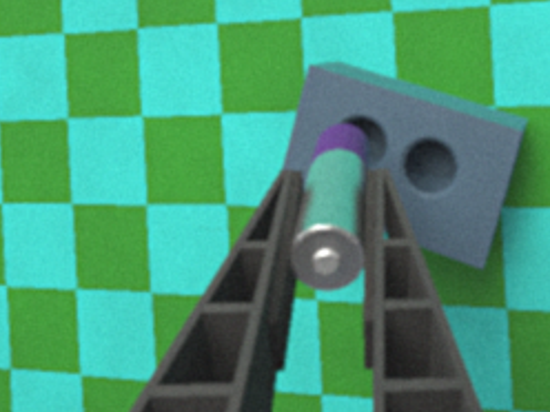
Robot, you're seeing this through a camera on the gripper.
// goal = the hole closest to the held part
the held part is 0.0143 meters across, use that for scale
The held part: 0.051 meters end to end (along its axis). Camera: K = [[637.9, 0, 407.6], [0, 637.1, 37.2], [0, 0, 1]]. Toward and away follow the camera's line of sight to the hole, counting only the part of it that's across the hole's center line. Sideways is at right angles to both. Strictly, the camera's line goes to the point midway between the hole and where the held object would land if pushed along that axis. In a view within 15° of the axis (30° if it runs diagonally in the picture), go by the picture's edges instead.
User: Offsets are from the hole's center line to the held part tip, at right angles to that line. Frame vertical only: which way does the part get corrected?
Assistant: Toward the bottom
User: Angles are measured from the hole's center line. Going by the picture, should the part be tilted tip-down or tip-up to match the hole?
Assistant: tip-down
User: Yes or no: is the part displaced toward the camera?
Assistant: Yes
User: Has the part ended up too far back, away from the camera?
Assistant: No
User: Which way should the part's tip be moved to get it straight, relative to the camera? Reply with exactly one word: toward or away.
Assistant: toward
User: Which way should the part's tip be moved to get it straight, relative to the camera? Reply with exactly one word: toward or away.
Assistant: toward
